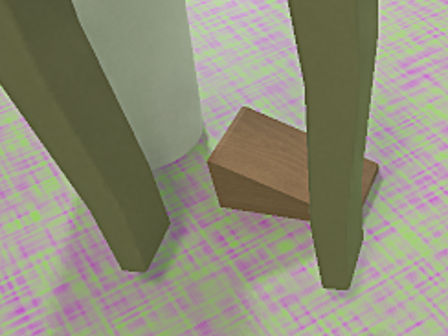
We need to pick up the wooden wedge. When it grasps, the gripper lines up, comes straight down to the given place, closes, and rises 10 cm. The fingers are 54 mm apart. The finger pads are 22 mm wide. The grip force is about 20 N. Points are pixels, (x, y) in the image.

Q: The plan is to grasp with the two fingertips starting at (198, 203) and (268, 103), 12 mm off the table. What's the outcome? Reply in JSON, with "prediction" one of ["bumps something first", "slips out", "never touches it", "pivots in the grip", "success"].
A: {"prediction": "success"}
